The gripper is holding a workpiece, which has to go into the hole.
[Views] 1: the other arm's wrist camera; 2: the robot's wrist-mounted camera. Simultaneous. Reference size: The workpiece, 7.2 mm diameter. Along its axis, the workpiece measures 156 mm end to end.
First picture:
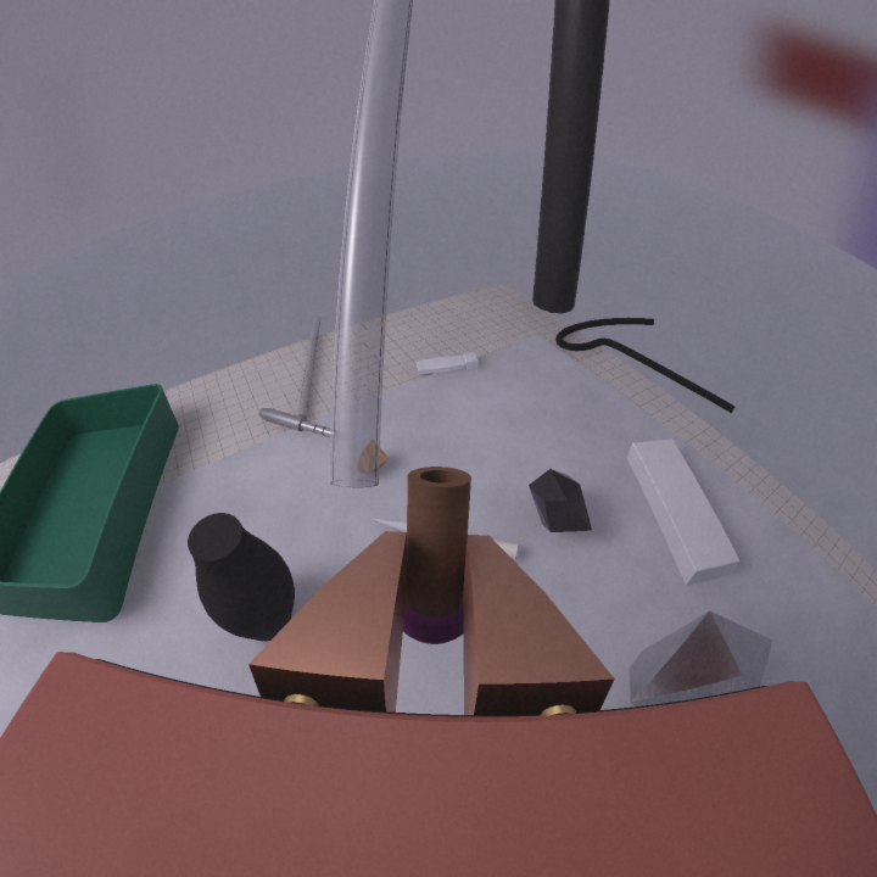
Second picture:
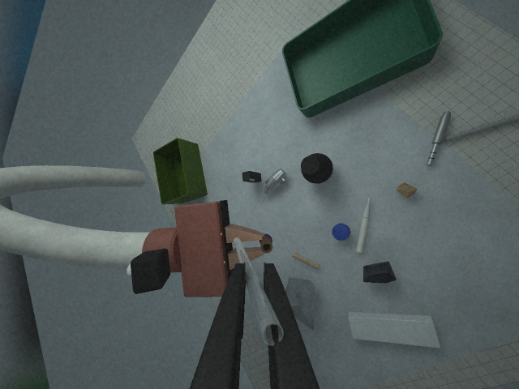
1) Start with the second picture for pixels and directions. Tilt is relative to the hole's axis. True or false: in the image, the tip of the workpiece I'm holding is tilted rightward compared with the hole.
False

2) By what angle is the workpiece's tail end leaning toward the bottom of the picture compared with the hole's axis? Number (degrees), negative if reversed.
-1

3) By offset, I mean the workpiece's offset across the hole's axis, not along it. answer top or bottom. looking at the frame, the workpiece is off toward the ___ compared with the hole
top

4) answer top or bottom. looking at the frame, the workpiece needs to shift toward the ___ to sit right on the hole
bottom
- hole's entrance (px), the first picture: (439, 476)
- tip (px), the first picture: (354, 483)
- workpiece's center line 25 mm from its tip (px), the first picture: (361, 311)
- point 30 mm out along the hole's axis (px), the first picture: (445, 332)
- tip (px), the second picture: (236, 240)
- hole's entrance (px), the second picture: (266, 247)
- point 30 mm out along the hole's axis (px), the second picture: (267, 254)
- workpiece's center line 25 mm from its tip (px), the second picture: (238, 246)
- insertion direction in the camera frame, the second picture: [0.03, 0.00, 1.00]
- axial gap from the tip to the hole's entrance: 9 mm
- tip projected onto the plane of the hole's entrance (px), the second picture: (237, 239)
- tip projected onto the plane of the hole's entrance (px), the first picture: (355, 539)

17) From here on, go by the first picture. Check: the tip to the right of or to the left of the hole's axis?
left

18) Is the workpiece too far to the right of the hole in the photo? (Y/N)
N
